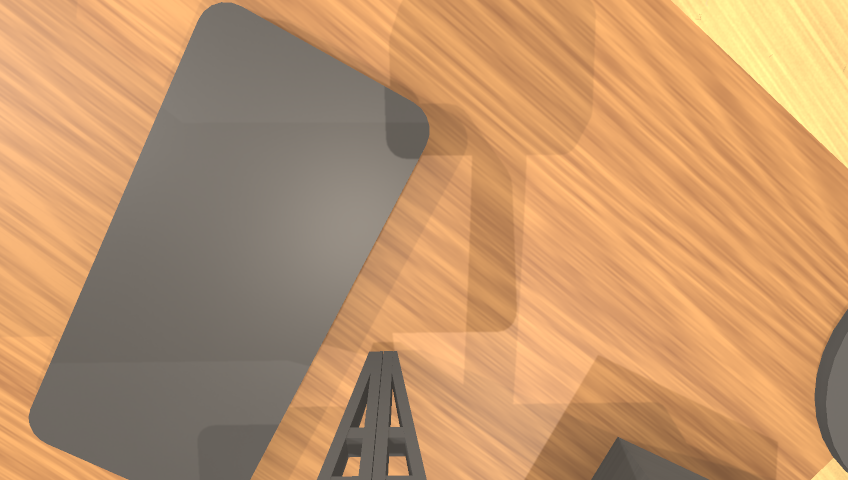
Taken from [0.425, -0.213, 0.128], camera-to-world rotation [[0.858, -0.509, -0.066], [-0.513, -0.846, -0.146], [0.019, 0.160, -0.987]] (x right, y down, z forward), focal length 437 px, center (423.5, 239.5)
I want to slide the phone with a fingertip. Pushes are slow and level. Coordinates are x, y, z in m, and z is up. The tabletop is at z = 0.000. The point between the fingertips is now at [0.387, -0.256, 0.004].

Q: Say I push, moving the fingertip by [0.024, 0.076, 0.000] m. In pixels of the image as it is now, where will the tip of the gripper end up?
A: [311, 88]

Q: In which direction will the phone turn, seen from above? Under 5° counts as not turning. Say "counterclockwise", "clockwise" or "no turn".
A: counterclockwise
